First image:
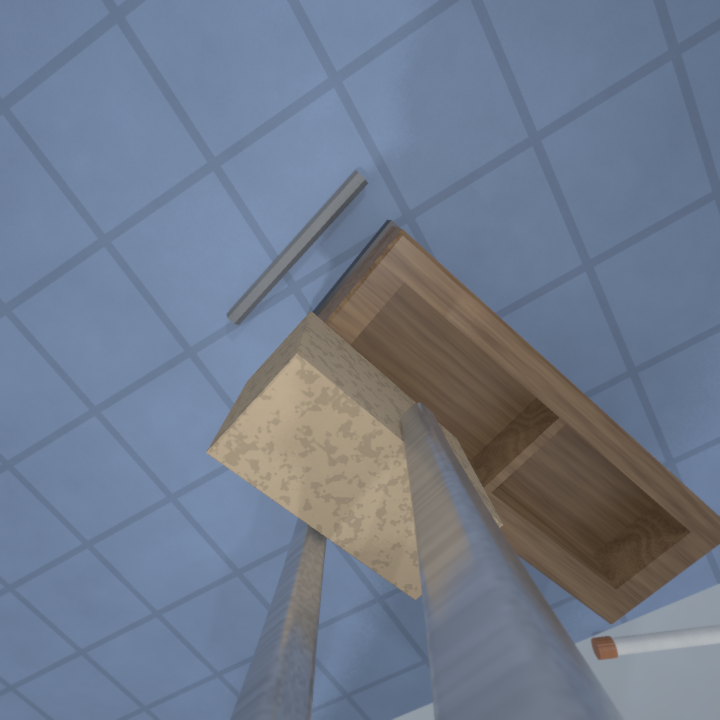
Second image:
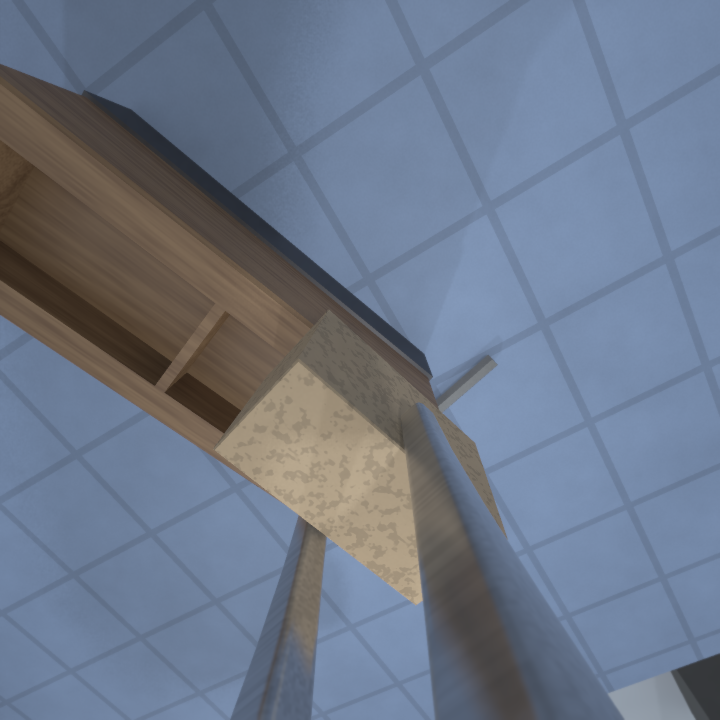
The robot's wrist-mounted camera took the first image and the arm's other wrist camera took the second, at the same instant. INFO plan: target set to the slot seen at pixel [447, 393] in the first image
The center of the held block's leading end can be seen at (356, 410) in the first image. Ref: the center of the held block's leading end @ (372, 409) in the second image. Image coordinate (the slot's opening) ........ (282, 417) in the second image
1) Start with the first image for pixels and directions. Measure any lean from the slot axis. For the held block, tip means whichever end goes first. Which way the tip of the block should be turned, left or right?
It should be turned to the right.

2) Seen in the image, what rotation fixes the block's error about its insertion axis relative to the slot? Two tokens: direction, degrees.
anticlockwise 3

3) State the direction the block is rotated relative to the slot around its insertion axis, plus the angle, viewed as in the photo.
clockwise, 3°

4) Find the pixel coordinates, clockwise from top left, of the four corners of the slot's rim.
(404, 282), (559, 417), (484, 487), (330, 368)

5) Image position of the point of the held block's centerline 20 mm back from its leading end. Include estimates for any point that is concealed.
(358, 442)

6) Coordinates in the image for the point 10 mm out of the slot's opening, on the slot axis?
(453, 406)

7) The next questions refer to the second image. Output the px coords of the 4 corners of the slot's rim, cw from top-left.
(225, 310), (396, 440), (331, 506), (164, 392)

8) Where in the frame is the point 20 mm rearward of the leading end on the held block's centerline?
(369, 443)

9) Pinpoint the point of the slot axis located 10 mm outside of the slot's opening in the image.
(276, 432)

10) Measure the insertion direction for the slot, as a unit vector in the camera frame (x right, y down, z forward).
[0.00, -0.34, 0.94]

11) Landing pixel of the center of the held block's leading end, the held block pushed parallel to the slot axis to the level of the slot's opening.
(372, 405)

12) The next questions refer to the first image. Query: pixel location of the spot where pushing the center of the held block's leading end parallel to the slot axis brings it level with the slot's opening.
(356, 406)

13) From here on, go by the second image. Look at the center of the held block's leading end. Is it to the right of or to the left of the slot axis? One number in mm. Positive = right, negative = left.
26.3

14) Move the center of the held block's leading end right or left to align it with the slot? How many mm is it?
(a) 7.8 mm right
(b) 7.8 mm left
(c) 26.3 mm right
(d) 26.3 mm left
d

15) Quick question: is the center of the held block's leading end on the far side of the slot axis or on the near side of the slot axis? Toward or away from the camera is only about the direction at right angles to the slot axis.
near side

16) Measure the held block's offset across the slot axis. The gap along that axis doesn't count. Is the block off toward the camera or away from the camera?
toward the camera
